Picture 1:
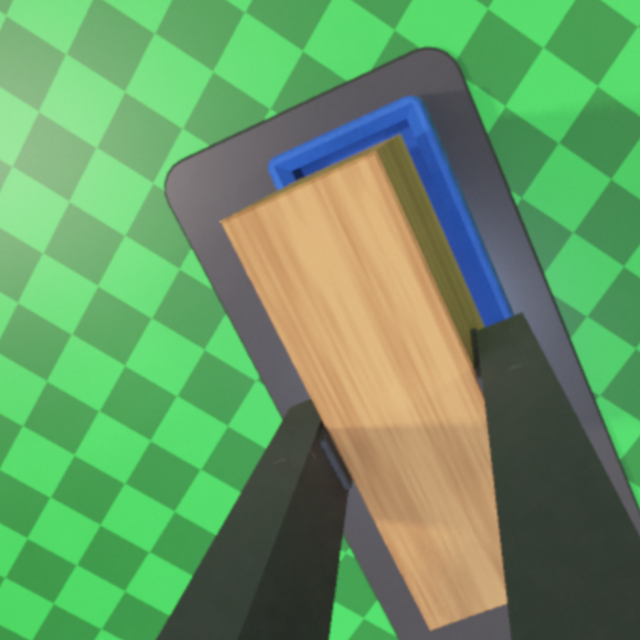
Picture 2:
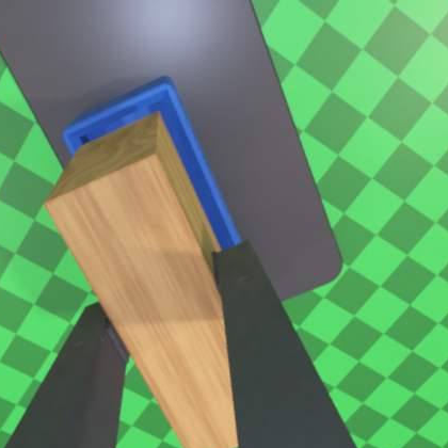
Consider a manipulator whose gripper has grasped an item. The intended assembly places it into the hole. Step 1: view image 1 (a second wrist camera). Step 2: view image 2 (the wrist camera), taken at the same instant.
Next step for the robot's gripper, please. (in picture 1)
It's lined up and straight, so slide it straight in.
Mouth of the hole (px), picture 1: (420, 307)
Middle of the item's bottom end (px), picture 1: (420, 321)
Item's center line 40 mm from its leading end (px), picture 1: (406, 410)
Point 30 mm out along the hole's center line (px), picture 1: (412, 361)
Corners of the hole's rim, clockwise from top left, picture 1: (289, 172), (406, 118), (541, 431), (433, 473)
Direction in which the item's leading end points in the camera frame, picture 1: [0.03, -0.29, 0.96]
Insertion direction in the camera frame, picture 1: [0.02, -0.29, 0.96]
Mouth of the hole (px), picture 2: (173, 232)
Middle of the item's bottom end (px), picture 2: (173, 240)
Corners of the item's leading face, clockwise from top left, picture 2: (79, 146), (158, 110), (254, 322), (185, 348)
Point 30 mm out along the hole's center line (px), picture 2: (175, 285)
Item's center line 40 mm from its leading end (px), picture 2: (176, 326)
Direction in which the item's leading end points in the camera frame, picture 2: [-0.03, -0.40, 0.91]
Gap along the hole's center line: 6.9 mm
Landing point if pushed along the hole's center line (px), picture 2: (173, 230)
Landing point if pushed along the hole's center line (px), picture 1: (421, 310)
